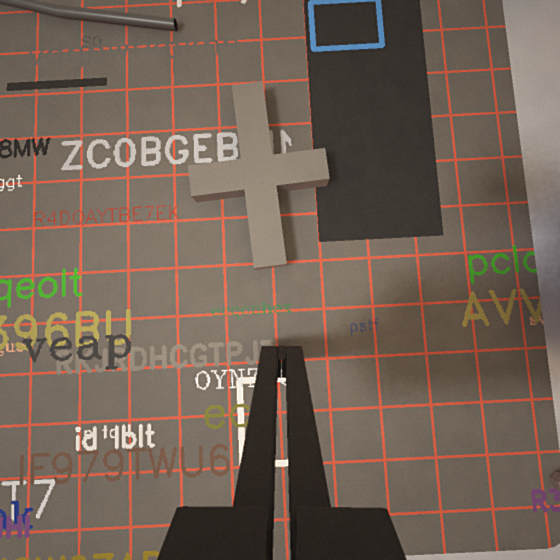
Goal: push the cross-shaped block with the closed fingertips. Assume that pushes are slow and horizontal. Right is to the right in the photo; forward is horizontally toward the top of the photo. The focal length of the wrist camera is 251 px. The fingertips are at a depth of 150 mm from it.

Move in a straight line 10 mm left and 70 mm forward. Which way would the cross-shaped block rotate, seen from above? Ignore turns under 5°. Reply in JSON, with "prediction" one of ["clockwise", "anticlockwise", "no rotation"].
{"prediction": "no rotation"}

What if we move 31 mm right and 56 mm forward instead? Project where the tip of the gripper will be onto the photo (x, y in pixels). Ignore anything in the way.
(331, 261)
